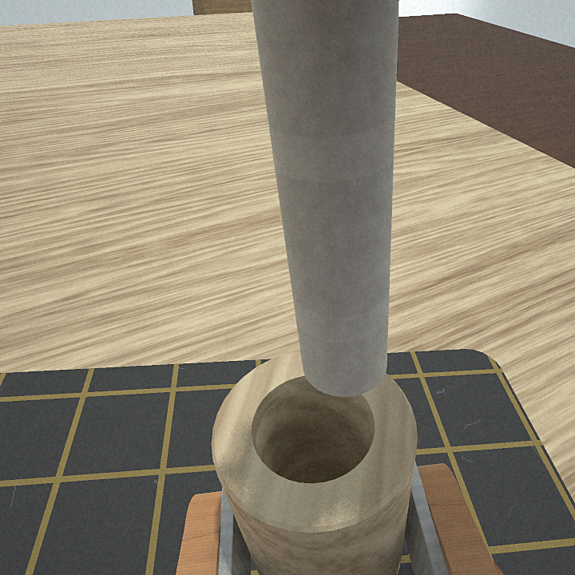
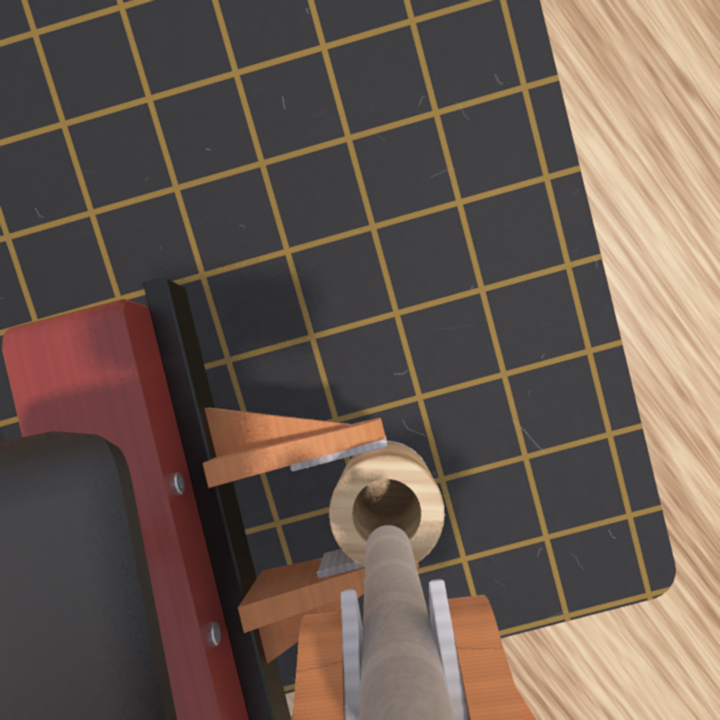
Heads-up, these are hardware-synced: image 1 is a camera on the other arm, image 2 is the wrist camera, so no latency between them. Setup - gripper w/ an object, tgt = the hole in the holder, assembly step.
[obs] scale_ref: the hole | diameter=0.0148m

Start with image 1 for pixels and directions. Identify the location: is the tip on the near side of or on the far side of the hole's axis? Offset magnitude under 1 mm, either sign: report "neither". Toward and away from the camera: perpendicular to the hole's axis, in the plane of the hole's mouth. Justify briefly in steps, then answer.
Image 1: tip at (344, 362), hole at (312, 423)
Image 2: tip at (388, 548), hole at (386, 513)
Let g be the gap along the axis, d the offset away from image 1's camera, and s the offset to the right in image 1
s ≈ 4.1 mm
In image 1 it looks 5.5 mm out along the axis: 0.55 g + 0.83 d - 0.05 s = 5.5
In image 2 it looks 0.2 mm across the axis (right is positive): 0.98 d + 0.18 s = 0.2
Solving: g = 11.2 mm, d = -0.5 mm
=> neither
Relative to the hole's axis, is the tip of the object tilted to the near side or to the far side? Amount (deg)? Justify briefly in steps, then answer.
If it were straight, the object would be seen about 40° from end-on
It's seen about 42° from end-on
Its back end leans 42 - 40 = 2° to the far side, so its tip points to the near side
=> near side, 2 deg
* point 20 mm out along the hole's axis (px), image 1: (296, 299)
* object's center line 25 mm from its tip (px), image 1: (330, 115)
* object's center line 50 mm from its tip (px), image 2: (402, 676)
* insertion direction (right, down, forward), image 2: [0.01, 0.04, 1.00]
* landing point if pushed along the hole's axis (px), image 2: (388, 533)
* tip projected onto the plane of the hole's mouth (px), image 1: (346, 425)
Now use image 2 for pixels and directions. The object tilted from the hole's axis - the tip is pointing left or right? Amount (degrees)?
left, 1 deg
